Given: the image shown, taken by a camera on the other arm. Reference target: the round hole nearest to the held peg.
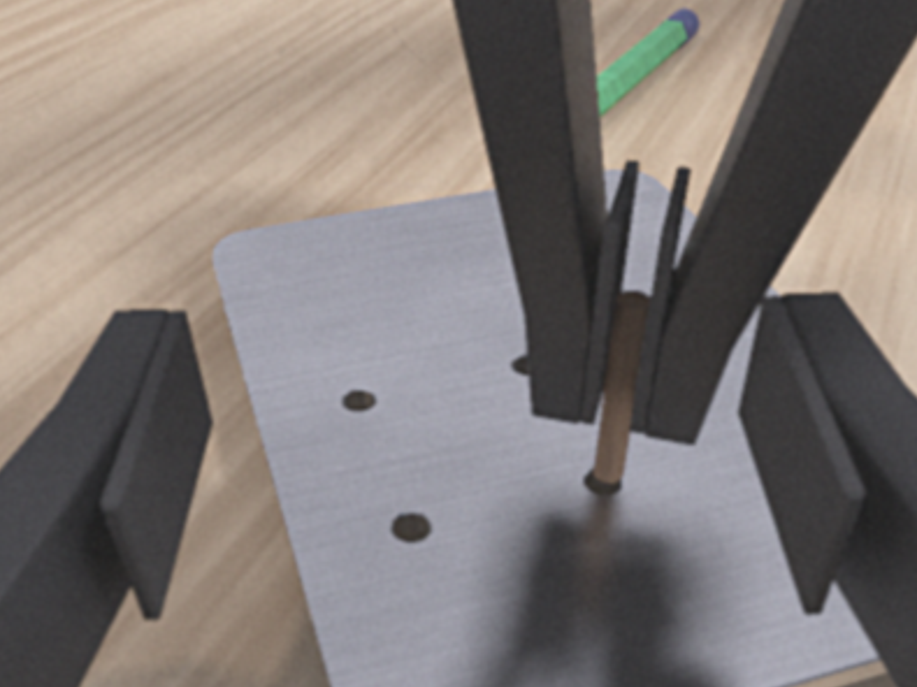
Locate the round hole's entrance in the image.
[603, 481]

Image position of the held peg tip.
[608, 471]

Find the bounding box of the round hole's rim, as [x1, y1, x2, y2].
[583, 467, 622, 494]

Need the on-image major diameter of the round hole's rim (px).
39 px

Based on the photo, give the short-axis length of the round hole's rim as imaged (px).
27 px

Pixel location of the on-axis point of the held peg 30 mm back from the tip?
[632, 312]

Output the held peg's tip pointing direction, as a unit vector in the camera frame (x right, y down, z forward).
[0.02, 0.77, 0.64]

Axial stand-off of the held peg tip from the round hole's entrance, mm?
2.3 mm

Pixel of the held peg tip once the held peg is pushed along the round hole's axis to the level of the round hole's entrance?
[607, 482]

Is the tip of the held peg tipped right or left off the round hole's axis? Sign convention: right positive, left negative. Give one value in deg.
0

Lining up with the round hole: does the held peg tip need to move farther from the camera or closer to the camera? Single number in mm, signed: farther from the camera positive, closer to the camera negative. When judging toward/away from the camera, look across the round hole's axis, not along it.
0.0
